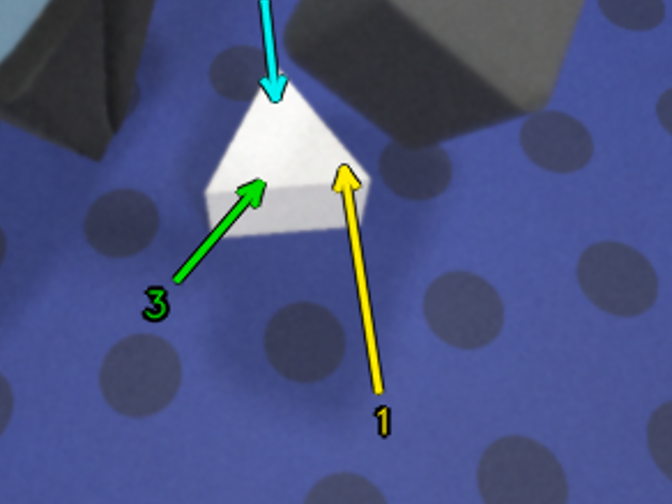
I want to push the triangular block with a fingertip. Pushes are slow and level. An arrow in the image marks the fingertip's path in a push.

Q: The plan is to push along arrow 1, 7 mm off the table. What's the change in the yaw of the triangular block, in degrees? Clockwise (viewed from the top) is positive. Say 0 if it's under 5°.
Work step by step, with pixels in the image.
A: The push goes from (378, 390) to (344, 169).
In the image, it goes mostly up.
The center of mass is at (282, 169). Projected to the push's height, it's at (282, 178).
The push's line passes right of the center of mass.
Pushing up, right of the center of mass, turns it counterclockwise.
Answer: -61
